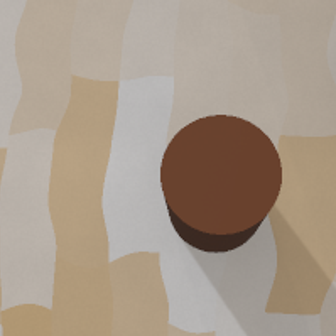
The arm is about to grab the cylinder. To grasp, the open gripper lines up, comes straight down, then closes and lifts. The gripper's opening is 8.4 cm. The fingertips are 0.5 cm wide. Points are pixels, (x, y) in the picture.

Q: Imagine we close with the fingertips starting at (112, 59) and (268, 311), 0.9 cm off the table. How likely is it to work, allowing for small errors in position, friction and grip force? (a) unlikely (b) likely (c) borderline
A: b
